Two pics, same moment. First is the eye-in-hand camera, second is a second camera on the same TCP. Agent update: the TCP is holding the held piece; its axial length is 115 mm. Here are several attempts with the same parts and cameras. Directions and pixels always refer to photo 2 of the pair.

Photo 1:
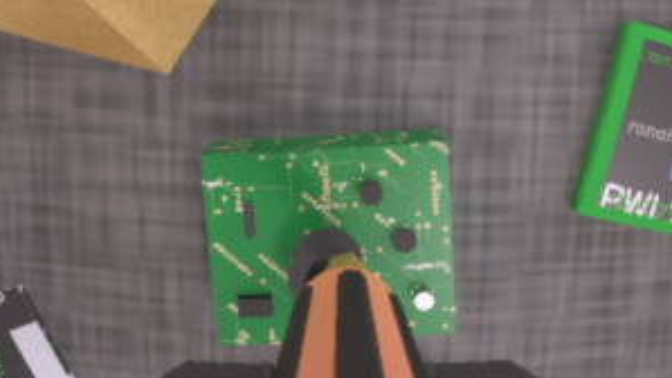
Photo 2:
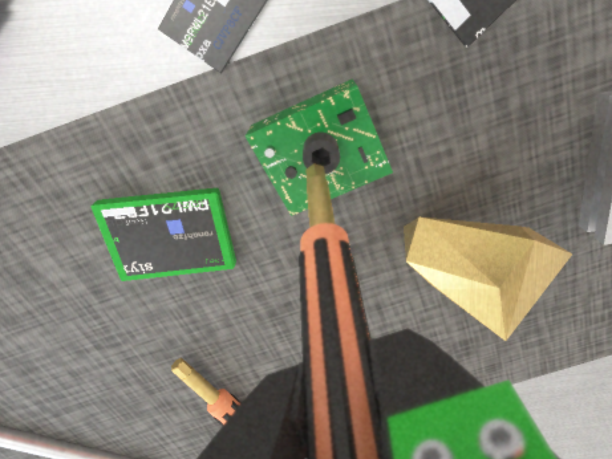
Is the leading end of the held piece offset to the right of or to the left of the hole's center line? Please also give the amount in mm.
left, 2.9 mm
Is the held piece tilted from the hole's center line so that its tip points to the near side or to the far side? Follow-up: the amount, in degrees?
near side, 9°
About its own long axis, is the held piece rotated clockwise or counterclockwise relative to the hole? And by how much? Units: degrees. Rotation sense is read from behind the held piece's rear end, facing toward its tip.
counterclockwise, 14°
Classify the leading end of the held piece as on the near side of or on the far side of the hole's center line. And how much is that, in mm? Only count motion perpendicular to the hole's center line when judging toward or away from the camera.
far side, 4.3 mm
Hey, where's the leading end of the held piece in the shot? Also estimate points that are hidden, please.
[315, 171]
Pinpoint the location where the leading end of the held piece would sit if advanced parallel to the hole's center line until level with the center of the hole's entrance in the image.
[315, 167]

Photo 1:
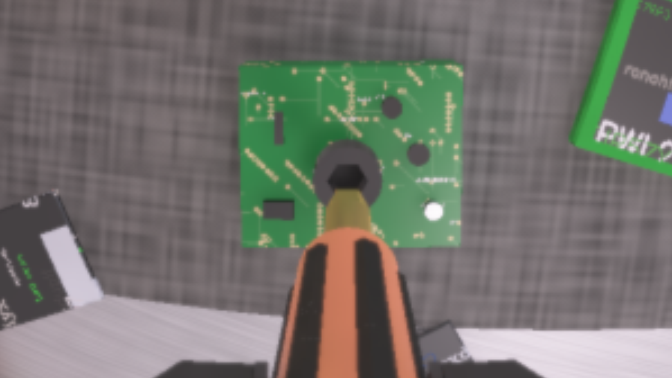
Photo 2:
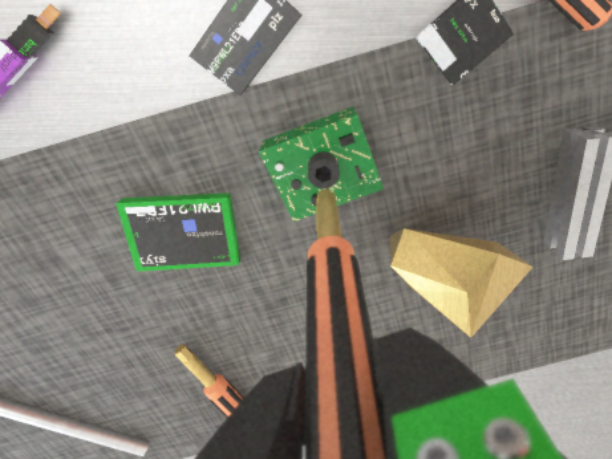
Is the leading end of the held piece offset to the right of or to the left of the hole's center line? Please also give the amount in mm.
0.0 mm
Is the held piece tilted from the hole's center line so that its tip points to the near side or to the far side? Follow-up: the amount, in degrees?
0°
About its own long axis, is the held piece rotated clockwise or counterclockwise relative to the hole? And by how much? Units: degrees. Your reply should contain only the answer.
0°
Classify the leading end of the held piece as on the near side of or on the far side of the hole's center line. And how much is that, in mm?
0.0 mm
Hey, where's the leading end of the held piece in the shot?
[325, 196]
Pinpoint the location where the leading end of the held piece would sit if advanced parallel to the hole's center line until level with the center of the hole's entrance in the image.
[323, 174]

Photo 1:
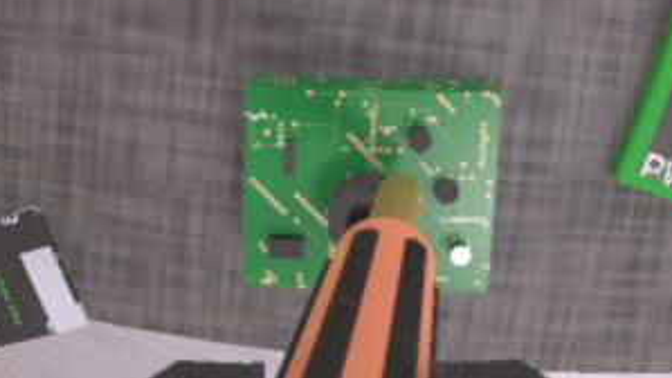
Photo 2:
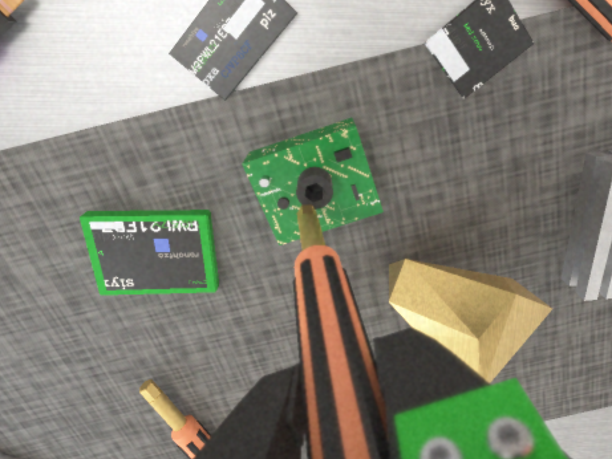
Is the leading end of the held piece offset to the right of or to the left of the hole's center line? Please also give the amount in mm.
left, 3.2 mm
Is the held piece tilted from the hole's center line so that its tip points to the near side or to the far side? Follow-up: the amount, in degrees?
far side, 2°
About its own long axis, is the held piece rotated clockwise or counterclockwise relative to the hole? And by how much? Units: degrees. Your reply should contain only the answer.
clockwise, 18°
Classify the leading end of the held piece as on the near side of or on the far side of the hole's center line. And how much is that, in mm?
far side, 9.3 mm
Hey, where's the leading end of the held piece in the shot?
[306, 212]
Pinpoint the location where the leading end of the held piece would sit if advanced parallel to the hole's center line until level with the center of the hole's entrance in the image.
[306, 211]
